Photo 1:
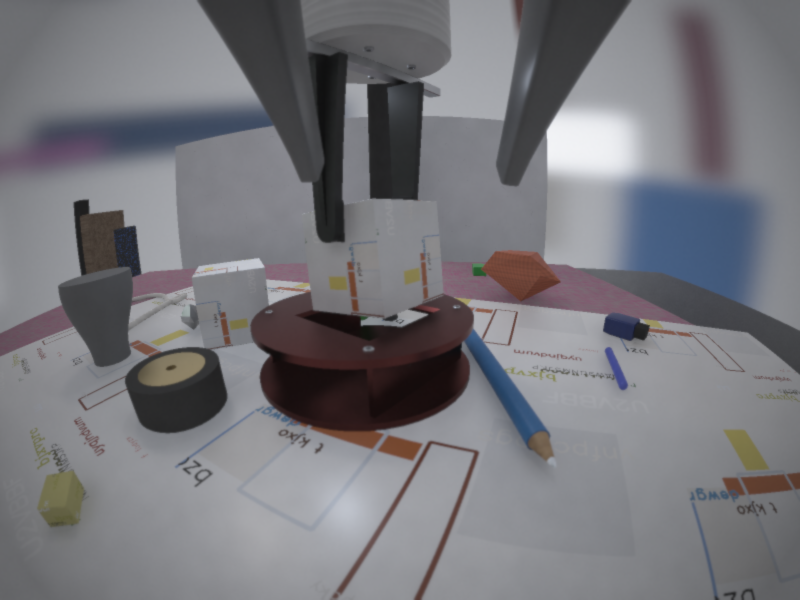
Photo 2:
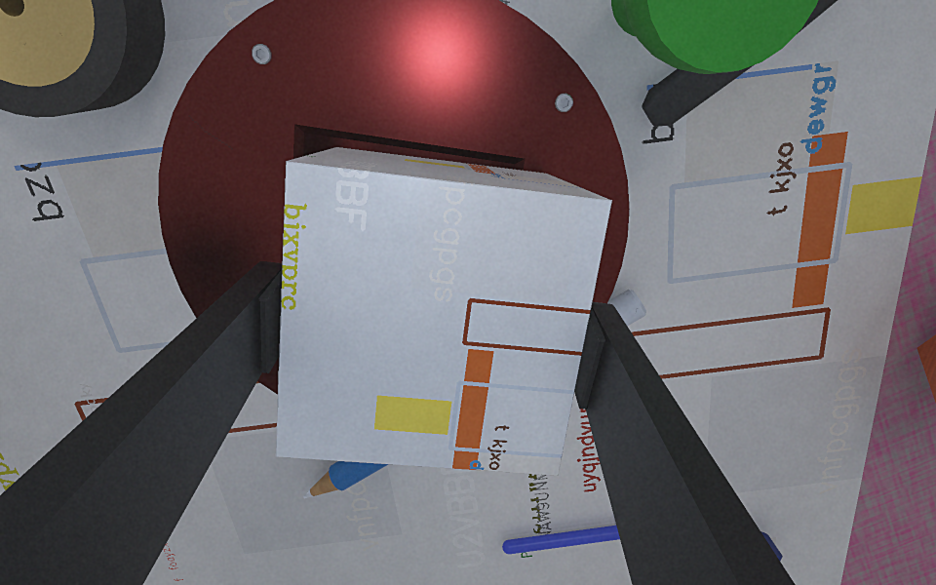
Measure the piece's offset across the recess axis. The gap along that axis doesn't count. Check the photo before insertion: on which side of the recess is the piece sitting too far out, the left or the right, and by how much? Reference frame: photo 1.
The right, 6.5 mm
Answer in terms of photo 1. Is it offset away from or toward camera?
Away
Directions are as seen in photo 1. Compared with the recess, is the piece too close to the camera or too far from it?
Too far
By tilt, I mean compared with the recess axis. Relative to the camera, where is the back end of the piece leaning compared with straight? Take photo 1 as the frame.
Away from the camera
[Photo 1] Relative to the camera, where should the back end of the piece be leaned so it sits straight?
Toward the camera
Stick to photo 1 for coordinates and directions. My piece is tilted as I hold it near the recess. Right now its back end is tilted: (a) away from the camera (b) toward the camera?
a
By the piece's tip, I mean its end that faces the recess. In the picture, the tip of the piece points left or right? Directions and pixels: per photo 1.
right
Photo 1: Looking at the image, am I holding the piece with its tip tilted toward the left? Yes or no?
No
